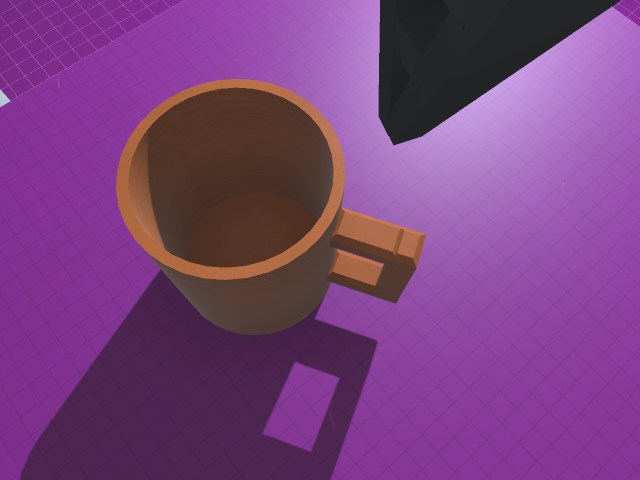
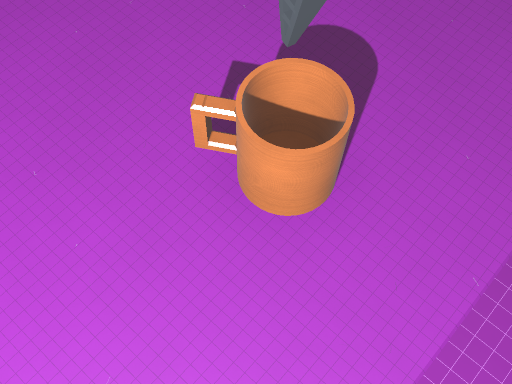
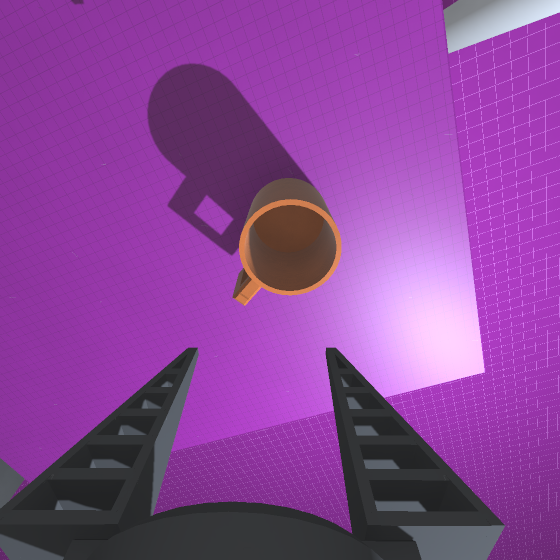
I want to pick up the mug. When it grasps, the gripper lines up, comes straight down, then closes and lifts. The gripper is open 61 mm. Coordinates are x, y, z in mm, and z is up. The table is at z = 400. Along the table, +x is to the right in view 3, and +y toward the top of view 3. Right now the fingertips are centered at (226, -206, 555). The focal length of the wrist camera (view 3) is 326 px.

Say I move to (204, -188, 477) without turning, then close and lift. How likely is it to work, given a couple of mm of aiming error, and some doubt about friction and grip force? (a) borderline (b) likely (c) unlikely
a

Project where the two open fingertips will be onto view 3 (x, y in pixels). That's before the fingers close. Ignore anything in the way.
(190, 254) and (281, 254)

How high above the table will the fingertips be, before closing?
77 mm

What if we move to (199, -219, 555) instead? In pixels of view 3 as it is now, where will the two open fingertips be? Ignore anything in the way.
(148, 371) and (271, 371)

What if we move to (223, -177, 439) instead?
(226, 221) and (306, 221)

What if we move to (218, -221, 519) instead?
(202, 332) and (304, 332)

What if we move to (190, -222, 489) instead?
(170, 307) and (259, 306)
